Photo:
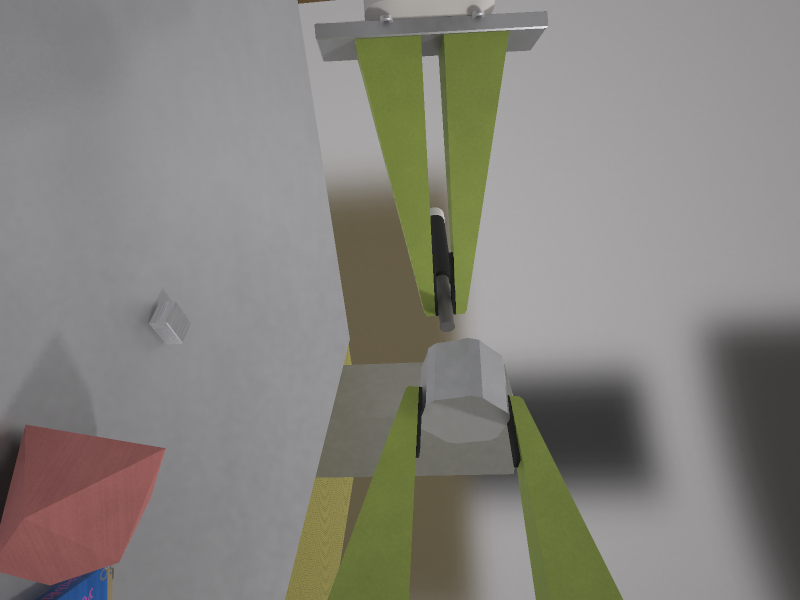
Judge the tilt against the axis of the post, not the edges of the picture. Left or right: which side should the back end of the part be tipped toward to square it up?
Right

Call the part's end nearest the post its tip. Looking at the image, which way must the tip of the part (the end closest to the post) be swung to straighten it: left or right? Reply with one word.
left

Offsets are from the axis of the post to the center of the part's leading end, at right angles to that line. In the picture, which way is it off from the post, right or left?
right
